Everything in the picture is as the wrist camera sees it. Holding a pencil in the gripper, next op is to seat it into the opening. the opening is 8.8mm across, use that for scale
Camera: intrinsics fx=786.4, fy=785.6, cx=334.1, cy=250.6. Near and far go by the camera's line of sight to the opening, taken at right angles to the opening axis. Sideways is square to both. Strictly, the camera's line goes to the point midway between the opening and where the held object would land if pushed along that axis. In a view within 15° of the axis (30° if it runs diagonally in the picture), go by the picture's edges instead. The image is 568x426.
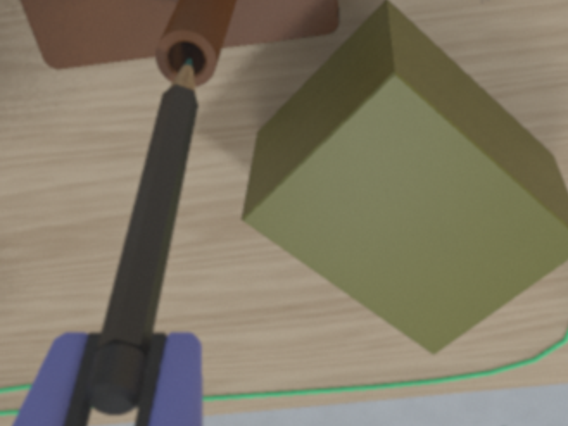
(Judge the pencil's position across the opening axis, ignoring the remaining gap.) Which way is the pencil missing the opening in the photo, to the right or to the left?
It's missing it to the right.
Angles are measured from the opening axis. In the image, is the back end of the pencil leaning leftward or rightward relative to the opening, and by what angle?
Rightward, 4°
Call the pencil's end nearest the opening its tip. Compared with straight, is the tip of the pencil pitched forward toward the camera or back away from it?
The tip is pitched forward toward the camera.
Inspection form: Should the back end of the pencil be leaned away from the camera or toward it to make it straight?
The back end should be leaned 8° toward the camera.
